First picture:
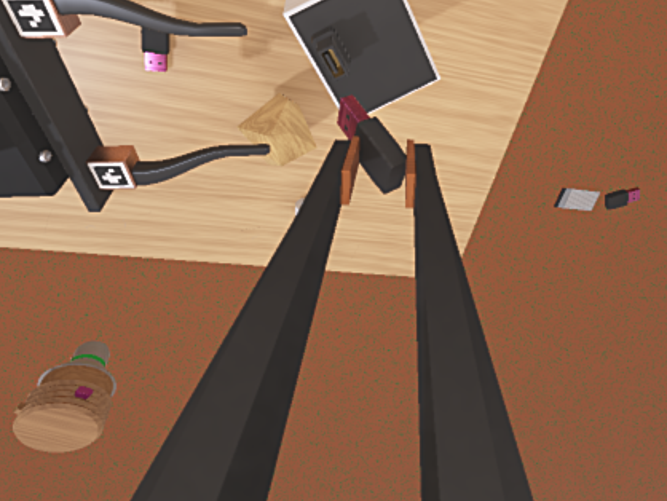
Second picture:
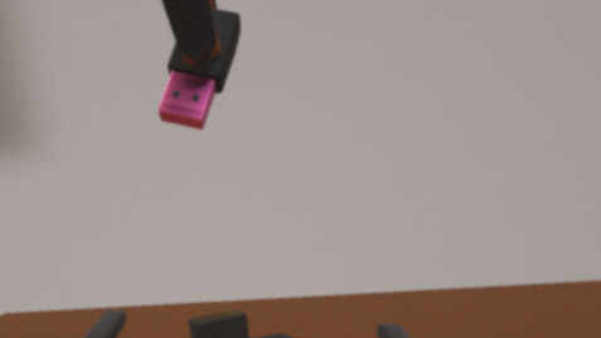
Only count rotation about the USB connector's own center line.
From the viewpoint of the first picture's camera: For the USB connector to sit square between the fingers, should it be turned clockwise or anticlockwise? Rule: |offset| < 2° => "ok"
Anticlockwise
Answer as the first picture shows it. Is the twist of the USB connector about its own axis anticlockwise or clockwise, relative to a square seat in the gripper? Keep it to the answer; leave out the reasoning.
Clockwise
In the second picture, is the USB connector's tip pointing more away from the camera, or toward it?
Toward
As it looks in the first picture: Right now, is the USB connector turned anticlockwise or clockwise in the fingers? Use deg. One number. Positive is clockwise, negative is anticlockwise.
12
